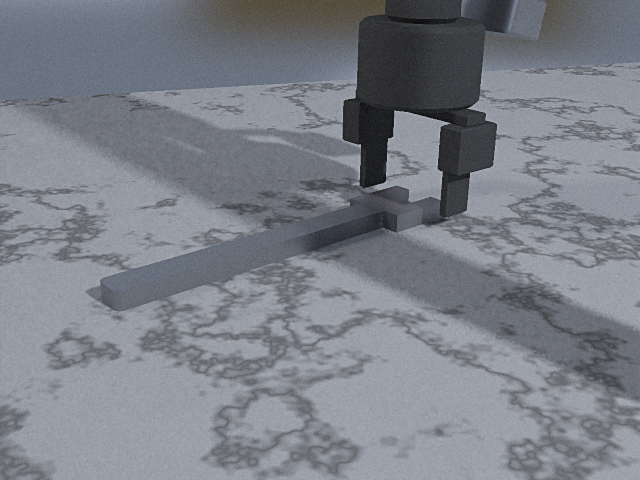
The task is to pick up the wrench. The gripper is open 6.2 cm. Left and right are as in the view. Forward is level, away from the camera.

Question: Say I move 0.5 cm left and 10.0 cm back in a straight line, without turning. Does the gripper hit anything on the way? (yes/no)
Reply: yes
